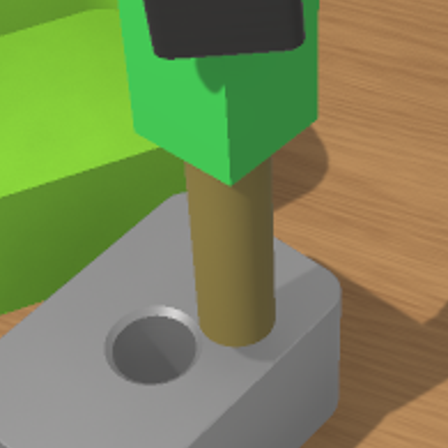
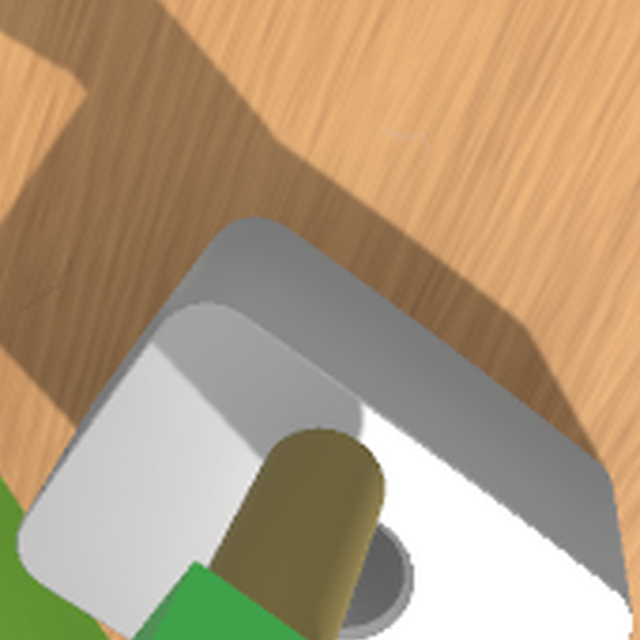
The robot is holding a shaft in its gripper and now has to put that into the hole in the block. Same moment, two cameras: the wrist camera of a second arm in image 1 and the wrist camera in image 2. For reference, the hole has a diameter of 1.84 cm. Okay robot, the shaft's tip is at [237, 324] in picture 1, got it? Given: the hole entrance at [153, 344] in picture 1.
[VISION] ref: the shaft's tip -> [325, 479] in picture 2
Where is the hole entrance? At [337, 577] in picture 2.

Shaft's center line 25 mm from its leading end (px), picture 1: [232, 237]
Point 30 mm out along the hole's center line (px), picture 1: [138, 252]
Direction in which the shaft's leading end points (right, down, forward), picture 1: [0.05, 0.65, 0.76]
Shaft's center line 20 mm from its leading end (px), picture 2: [293, 551]
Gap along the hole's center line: 7 mm
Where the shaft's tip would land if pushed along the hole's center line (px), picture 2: [331, 457]
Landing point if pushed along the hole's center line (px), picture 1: [238, 344]

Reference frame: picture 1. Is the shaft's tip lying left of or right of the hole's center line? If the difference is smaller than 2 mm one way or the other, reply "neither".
Right

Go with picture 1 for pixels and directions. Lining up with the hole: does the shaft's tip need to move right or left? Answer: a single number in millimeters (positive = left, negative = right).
+18

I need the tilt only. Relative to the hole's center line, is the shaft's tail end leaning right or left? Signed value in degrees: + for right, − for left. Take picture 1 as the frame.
+1.1

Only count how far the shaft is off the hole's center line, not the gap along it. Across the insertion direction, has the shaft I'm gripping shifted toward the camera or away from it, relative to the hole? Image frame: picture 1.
It has shifted toward the camera.

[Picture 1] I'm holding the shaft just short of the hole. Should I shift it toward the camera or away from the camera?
I should shift it away from the camera.

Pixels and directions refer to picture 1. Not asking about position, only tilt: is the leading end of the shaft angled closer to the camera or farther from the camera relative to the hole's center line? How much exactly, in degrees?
4.8° closer

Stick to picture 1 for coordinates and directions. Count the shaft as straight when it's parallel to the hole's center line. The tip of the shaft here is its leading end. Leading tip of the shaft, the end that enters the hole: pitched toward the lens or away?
Toward the lens
